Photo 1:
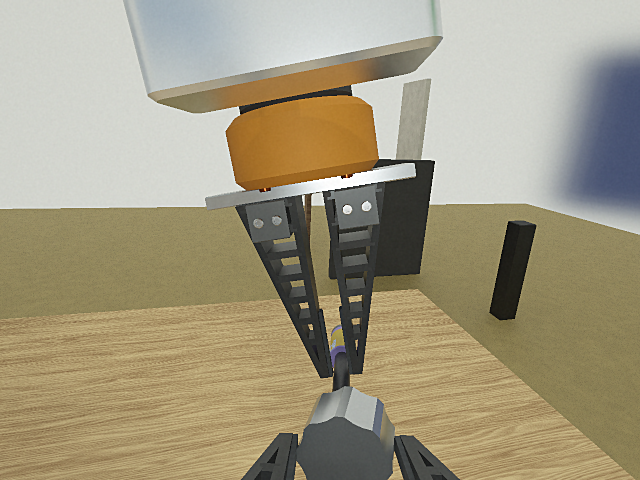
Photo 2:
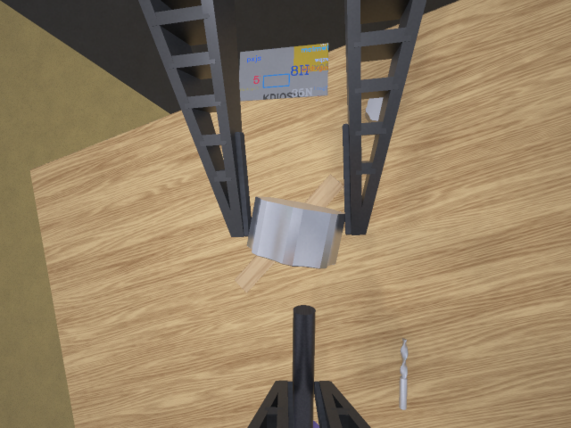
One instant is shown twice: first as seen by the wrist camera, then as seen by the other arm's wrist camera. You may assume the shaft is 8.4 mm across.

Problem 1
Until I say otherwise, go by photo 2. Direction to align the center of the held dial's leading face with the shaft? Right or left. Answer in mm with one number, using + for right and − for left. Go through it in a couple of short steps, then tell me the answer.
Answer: Leading end at [290, 254], shaft at [304, 309]
Gap along the axis ≈ 23.0 mm
Pushed straight on, it lands at [290, 318]
Its miss has a component of 13.8 px left
Scale that way ≈ 2.78 px/mm
Offset = 13.8 / 2.78 = 5.0 mm
Answer: +5.0
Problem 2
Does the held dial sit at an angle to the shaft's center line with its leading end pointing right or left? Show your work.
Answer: Leading end at [290, 254]
10 mm back along its center line: [296, 225]
If it were straight, that would be at [291, 225]
The difference has a component of 5.3 px right
At about 2.98 px/mm, that's 5.3 / 2.98 = 1.8 mm
Its back end leans asin(1.8 / 10) = 10° that way, so its leading end points left
Answer: Left
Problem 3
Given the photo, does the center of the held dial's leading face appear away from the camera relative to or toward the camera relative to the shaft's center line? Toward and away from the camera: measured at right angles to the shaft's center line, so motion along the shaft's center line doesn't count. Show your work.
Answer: Photo 2: leading end at [290, 254], shaft at [304, 309]
Photo 1: leading end at [351, 425], shaft at [340, 409]
Let g be the gap along the axis, d the offset away from photo 2's camera, and s the offset to the right in photo 2
s ≈ -5.0 mm
In photo 2 it looks 17.8 mm out along the axis: 0.91 g + 0.42 d + 0.01 s = 17.8
In photo 1 it looks 5.1 mm out along the axis: 0.51 g + 0.85 d + 0.12 s = 5.1
Solving: g = 22.8 mm, d = -7.0 mm
Answer: Toward
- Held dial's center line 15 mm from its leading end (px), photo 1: [343, 457]
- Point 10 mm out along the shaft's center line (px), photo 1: [340, 423]
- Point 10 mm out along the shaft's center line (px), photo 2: [304, 283]
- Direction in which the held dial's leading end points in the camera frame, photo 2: [-0.19, 0.98, 0.10]
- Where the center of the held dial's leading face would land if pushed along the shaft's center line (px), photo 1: [350, 392]
